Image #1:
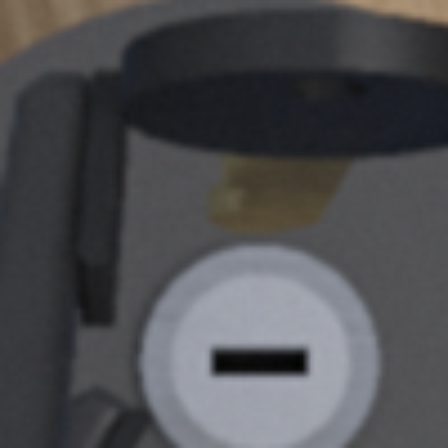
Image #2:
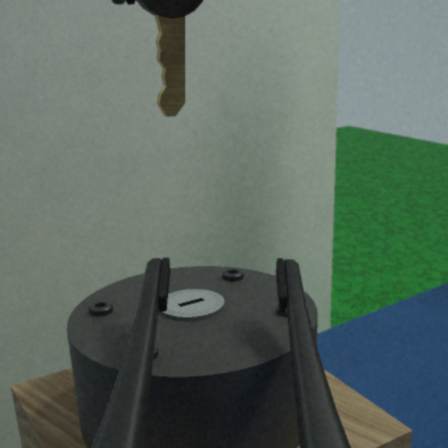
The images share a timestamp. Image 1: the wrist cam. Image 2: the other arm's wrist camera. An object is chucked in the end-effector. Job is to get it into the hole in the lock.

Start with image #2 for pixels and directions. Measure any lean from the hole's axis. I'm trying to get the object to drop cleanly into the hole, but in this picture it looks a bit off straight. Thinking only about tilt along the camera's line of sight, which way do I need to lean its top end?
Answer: Toward the camera
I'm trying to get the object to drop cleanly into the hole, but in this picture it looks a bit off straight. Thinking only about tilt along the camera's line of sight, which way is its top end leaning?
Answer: Away from the camera
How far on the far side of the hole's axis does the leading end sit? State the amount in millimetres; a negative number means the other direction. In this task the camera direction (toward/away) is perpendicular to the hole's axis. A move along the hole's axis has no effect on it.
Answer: 0
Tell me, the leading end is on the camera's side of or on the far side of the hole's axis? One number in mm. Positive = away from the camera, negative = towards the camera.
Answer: 0
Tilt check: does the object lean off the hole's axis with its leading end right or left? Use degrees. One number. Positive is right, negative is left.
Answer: -3
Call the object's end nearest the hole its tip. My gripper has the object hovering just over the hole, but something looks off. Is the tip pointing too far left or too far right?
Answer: Too far left.
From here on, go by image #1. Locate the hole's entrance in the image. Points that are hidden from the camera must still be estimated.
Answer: [260, 361]
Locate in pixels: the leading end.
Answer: [251, 216]
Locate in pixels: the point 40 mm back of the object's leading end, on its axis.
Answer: [335, 42]
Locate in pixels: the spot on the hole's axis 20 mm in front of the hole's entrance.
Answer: [271, 316]
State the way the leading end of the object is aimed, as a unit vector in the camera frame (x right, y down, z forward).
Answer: [-0.18, 0.23, 0.96]
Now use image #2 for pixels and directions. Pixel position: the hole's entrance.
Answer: [191, 302]
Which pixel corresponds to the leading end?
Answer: [169, 116]
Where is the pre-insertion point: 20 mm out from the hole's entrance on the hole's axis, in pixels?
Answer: [187, 231]
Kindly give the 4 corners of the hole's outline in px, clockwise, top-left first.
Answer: [177, 304], [201, 297], [205, 300], [180, 307]
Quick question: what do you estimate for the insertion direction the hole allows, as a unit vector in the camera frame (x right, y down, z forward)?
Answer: [0.01, 0.92, 0.38]
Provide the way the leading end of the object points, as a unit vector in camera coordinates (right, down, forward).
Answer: [-0.04, 0.94, 0.34]
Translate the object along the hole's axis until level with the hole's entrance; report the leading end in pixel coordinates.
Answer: [181, 303]
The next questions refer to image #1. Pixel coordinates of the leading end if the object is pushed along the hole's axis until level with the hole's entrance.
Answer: [228, 348]
